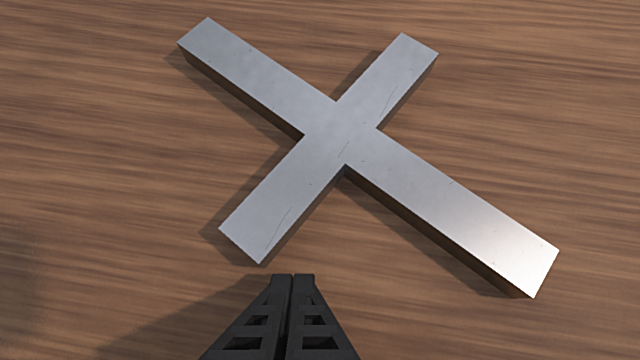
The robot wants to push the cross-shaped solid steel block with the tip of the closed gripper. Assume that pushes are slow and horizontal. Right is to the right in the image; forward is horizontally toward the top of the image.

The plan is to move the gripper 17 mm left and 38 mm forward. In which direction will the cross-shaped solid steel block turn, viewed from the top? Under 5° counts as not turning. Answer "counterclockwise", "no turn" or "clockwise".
clockwise

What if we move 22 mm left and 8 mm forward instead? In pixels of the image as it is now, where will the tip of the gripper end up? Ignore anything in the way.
[230, 267]
